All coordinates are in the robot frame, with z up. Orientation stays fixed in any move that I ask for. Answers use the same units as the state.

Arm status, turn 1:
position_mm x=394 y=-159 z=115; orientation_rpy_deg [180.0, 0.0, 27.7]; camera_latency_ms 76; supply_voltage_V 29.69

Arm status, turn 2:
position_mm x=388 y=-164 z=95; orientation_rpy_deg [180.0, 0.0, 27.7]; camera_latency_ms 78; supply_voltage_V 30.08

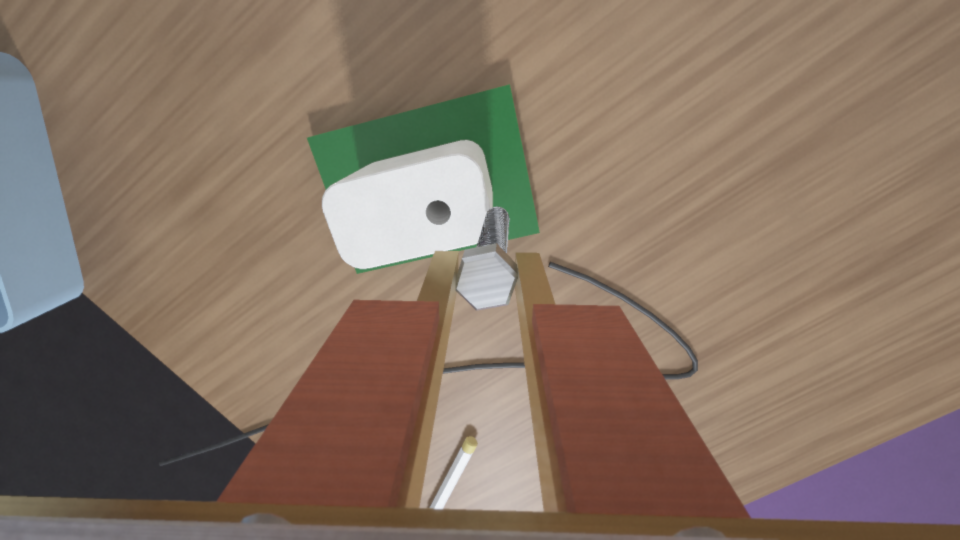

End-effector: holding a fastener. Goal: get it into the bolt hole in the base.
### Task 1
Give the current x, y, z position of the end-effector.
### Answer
x=388 y=-164 z=95
